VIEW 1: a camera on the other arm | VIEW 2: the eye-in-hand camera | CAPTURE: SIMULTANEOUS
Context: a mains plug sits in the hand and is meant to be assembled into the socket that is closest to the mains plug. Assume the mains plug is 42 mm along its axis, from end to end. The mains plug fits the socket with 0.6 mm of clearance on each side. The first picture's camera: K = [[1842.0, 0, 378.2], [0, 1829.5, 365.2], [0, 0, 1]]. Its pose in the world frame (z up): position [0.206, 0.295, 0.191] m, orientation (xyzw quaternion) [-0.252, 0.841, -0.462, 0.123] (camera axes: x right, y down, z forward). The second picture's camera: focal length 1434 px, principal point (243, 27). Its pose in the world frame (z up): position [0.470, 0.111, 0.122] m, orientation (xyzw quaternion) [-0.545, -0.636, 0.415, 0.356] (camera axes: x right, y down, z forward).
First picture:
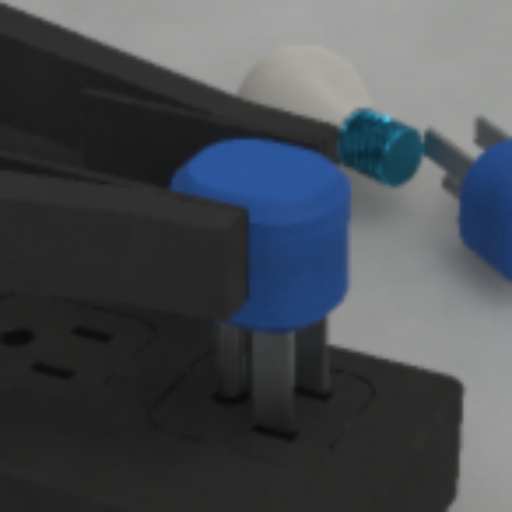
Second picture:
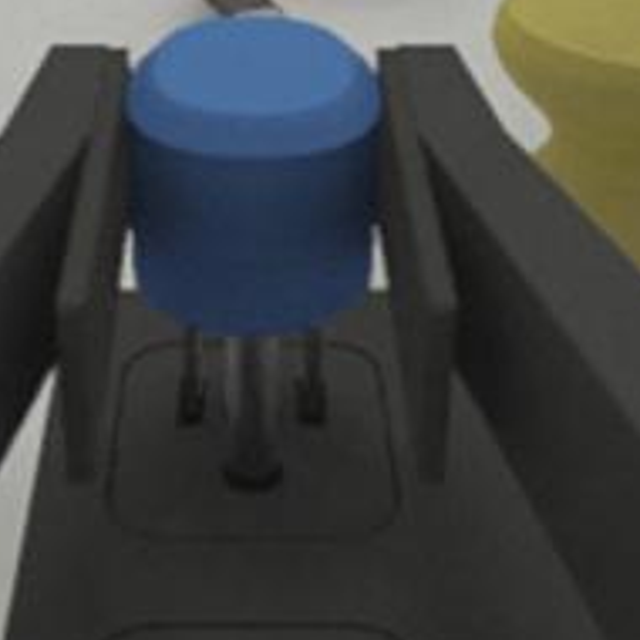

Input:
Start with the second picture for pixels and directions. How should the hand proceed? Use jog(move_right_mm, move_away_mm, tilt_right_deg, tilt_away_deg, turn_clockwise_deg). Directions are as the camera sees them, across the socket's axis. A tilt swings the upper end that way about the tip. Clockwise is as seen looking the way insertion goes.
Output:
jog(0.0, 0.0, 0, 0, 0)
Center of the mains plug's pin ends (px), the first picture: (262, 399)
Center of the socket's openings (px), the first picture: (262, 402)
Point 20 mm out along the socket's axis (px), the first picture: (261, 297)
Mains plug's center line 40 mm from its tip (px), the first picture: (260, 180)
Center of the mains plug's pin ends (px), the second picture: (252, 427)
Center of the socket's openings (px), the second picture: (252, 431)
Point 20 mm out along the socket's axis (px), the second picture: (252, 269)
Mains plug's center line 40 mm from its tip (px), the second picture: (253, 80)
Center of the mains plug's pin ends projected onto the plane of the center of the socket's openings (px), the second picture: (252, 431)
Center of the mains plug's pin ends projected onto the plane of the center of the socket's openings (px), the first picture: (262, 402)

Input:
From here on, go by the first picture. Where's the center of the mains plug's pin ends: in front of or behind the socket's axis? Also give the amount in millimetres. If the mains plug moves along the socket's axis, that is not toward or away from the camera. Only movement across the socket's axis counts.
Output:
0.0 mm

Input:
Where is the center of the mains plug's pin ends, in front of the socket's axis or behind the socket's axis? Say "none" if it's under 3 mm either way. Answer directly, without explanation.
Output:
none
